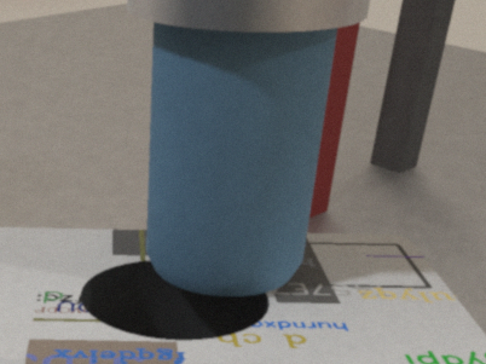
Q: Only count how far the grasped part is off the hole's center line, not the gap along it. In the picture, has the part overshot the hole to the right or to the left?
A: It has overshot to the right.
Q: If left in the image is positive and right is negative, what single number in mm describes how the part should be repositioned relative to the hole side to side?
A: +4.5 mm
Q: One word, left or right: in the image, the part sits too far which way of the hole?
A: right
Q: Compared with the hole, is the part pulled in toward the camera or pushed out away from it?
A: Pushed out
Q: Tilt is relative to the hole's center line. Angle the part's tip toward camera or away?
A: toward
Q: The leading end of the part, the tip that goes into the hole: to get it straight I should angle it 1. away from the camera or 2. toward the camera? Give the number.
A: 2
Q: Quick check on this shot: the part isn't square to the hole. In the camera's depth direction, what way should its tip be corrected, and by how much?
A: Toward the camera, 2°
